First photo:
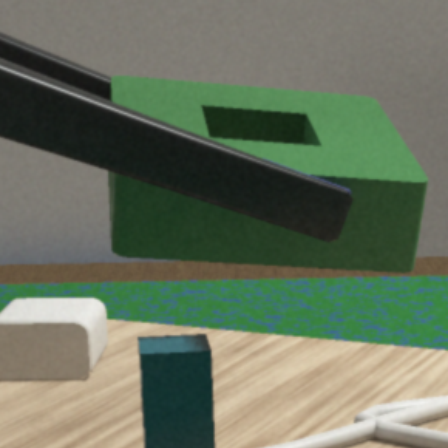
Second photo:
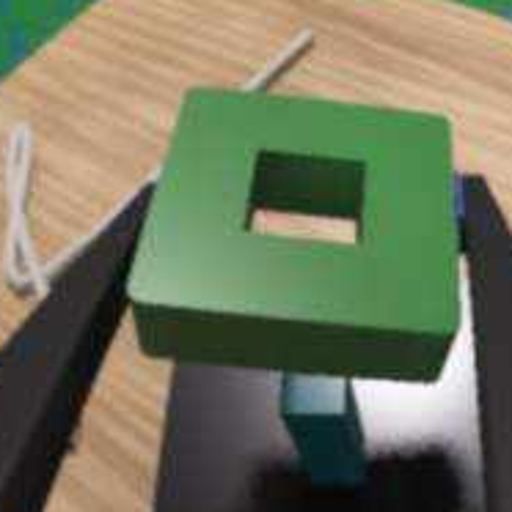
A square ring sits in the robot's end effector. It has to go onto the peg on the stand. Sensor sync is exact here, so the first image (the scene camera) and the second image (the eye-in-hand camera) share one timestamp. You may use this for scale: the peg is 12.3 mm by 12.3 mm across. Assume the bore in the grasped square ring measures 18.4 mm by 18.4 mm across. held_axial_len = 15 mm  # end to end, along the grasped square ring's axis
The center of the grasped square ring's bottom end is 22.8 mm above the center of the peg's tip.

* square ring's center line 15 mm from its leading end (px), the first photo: x=259, y=127
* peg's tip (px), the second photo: x=312, y=384
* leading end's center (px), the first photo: x=251, y=212
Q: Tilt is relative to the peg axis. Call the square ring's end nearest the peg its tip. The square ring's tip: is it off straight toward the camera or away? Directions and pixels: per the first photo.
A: Away, by 11.1°.
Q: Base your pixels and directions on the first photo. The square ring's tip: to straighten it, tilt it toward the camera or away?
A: Toward, by 11.1°.
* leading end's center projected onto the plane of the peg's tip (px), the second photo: x=318, y=319
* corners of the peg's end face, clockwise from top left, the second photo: x=283, y=355, x=346, y=355, x=343, y=414, x=278, y=413
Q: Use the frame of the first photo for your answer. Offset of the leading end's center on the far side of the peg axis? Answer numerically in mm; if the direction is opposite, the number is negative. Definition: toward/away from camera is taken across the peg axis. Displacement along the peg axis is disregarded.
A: 0.9
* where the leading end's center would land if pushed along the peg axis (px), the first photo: x=254, y=340
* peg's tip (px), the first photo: x=174, y=343
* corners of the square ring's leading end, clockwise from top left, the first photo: x=107, y=157, x=363, y=175, x=416, y=274, x=111, y=257
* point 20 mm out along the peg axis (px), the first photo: x=168, y=230
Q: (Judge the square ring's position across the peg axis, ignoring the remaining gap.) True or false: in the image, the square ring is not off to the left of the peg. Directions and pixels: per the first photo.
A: True
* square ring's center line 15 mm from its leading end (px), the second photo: x=307, y=196
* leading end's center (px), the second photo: x=301, y=254
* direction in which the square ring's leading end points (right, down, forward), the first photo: [-0.13, 0.87, 0.47]
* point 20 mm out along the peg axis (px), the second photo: x=295, y=334
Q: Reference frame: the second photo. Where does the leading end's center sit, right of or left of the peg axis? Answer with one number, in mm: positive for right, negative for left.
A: 4.8
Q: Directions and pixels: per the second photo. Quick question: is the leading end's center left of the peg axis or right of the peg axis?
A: right
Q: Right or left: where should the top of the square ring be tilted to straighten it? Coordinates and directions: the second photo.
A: left
